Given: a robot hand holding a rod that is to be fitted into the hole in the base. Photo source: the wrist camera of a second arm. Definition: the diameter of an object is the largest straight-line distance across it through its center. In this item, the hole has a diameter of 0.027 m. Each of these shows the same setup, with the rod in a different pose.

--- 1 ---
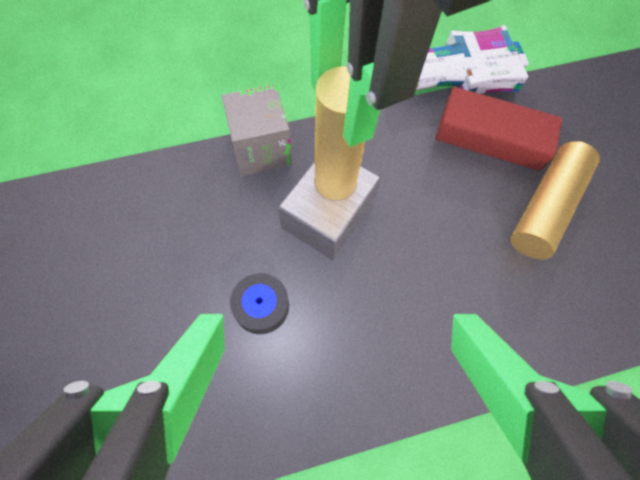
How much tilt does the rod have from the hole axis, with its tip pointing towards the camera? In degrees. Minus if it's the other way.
0
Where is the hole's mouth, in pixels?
(335, 181)
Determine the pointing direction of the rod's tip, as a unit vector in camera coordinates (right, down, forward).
[-0.02, 0.39, 0.92]

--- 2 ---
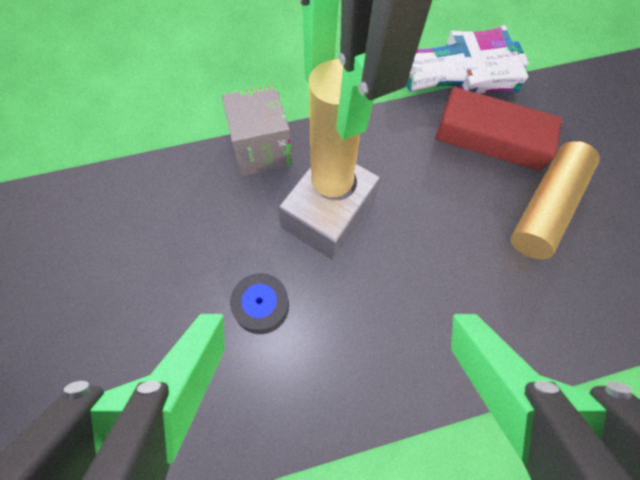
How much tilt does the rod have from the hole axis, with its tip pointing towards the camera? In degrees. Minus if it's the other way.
1
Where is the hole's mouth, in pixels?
(335, 181)
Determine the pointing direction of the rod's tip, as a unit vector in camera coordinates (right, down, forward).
[-0.01, 0.42, 0.91]

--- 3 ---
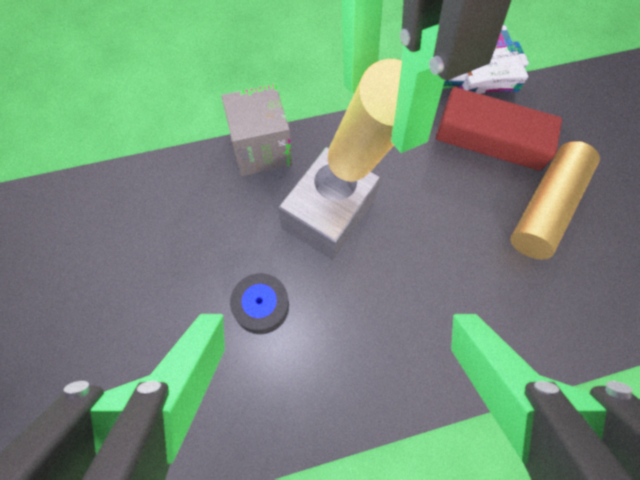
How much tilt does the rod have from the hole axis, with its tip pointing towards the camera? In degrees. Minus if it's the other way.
-15
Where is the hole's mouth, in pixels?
(335, 181)
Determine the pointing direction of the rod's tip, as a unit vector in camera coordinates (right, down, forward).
[-0.13, 0.13, 0.98]

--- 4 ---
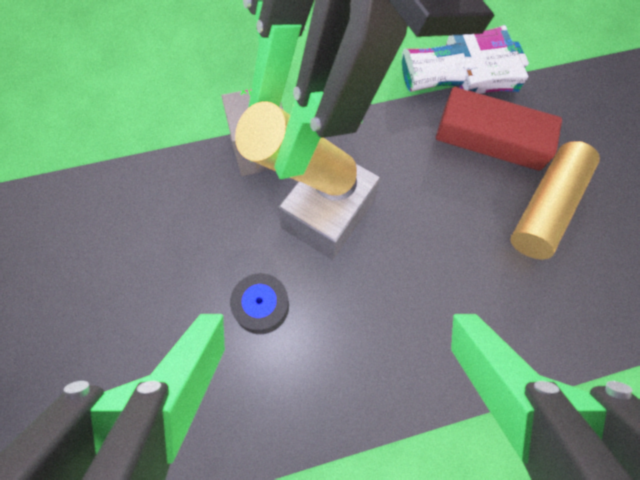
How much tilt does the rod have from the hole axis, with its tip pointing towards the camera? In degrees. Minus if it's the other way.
-20
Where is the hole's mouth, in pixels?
(335, 181)
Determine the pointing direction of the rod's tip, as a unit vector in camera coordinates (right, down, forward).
[0.45, 0.10, 0.89]

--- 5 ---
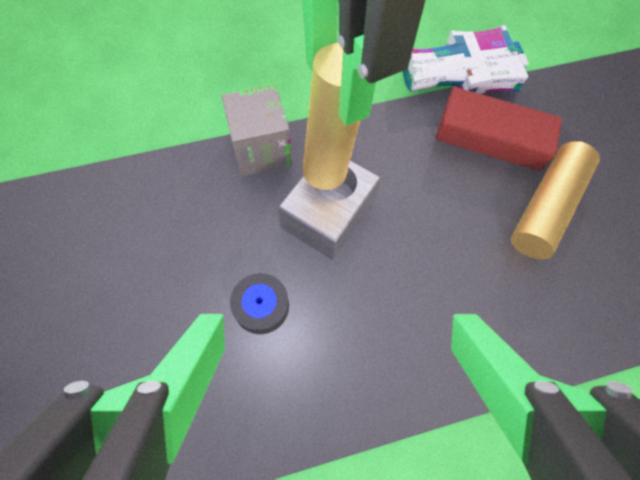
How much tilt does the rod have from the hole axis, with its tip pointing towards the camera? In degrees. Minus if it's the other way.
4
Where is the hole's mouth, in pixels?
(335, 181)
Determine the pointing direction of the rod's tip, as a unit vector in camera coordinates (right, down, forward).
[-0.09, 0.44, 0.89]

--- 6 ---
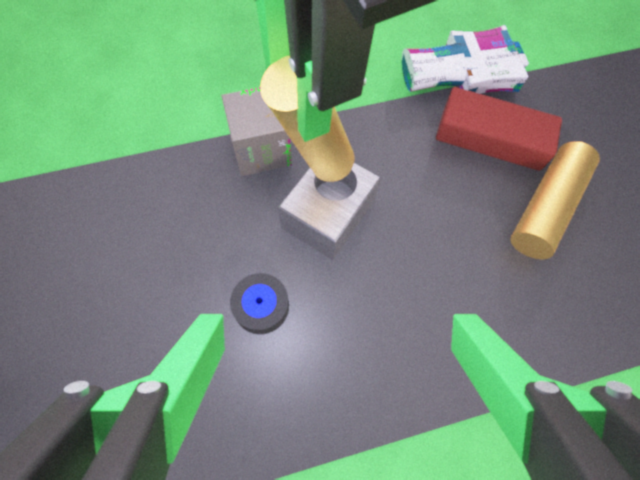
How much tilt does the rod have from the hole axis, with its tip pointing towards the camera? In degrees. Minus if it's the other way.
-10
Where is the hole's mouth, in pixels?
(335, 181)
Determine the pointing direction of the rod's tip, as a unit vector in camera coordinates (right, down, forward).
[0.25, 0.24, 0.94]
